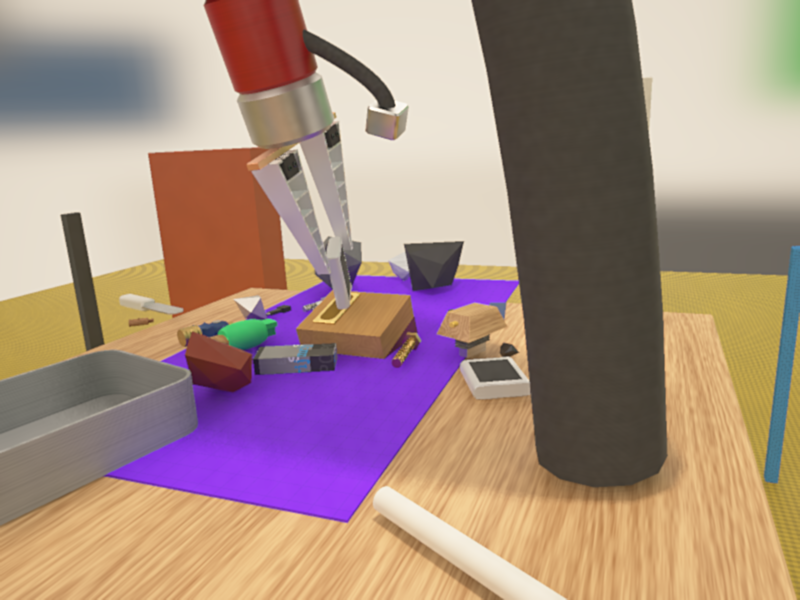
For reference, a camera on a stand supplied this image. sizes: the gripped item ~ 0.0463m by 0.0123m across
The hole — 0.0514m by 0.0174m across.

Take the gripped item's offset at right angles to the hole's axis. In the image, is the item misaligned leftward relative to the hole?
No
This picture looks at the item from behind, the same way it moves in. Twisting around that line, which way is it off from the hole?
Counterclockwise.
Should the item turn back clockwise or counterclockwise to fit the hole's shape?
clockwise
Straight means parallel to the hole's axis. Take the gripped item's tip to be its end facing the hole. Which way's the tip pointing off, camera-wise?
Away from the camera.
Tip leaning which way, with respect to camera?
Away from the camera.
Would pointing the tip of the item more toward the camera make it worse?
No
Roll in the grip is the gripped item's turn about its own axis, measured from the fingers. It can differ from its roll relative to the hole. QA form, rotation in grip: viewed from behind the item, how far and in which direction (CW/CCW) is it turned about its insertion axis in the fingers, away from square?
23.4° CCW
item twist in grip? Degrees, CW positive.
-23.4°
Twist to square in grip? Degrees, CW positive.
+23.4°
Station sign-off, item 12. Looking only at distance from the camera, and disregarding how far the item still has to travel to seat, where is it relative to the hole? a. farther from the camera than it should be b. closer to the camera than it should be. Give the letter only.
b
